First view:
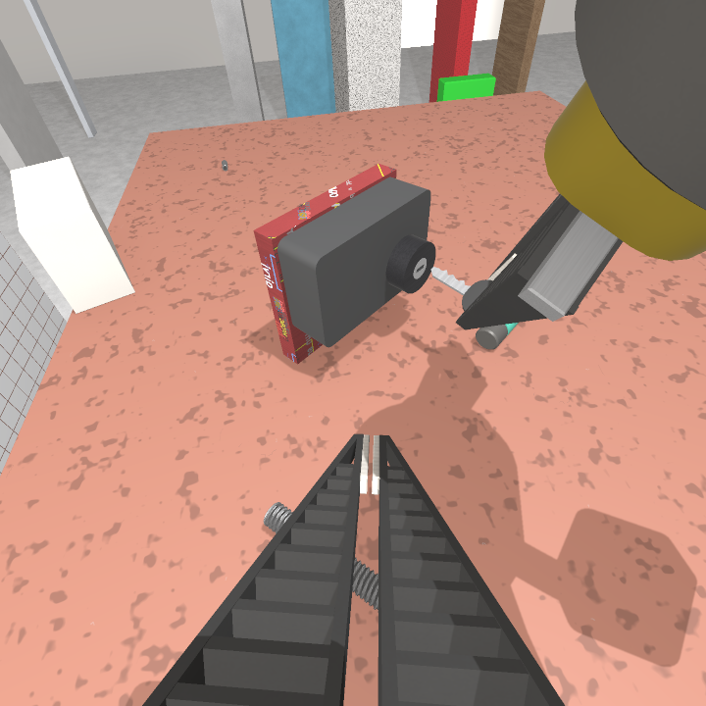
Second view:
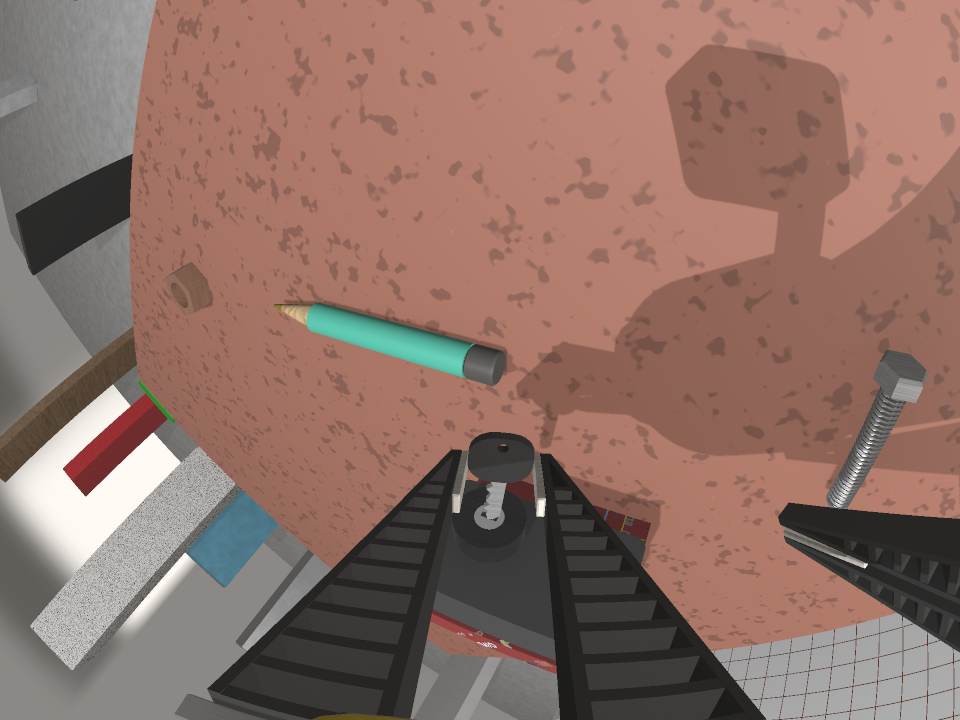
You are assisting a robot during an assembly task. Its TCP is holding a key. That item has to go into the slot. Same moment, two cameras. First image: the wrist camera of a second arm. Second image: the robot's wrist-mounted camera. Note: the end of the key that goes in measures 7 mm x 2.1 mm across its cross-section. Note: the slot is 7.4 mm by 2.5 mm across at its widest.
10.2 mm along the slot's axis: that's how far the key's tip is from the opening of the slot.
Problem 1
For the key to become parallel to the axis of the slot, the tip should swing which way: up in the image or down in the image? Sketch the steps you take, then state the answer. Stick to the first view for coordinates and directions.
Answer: Tip at (432, 269)
20 mm back along its center line: (461, 286)
If it were straight, that would be at (463, 282)
The difference has a component of 4.1 px down in the image
At about 1.93 px/mm, that's 4.1 / 1.93 = 2.1 mm
Its back end leans asin(2.1 / 20) = 6° that way, so its tip points up in the image
So: down
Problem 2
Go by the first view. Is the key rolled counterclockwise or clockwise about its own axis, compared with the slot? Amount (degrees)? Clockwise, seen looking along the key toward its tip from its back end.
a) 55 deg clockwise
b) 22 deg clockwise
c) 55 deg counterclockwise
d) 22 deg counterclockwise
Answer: d
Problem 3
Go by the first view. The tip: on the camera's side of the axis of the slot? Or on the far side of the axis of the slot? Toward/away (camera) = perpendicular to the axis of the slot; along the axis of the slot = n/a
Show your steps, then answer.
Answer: The first view: tip at (432, 269), slot at (420, 268)
The second view: tip at (490, 516), slot at (489, 516)
Let g be the gap along the axis, d the offset away from the first view's camera, and s the offset downward in the first view
s ≈ -2.5 mm
In the first view it looks 6.3 mm out along the axis: 0.9 g + 0.44 d = 6.3
In the second view it looks -0.2 mm out along the axis: 0.54 g + 0.76 d + 0.36 s = -0.2
Solving: g = 10.0 mm, d = -6.2 mm
So: camera's side
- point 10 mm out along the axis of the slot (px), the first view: (434, 275)
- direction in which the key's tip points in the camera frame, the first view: [-0.69, -0.56, 0.46]
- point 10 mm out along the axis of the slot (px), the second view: (489, 503)
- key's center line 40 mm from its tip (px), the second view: (502, 450)
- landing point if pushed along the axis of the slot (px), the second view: (490, 529)
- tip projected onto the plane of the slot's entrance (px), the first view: (417, 262)
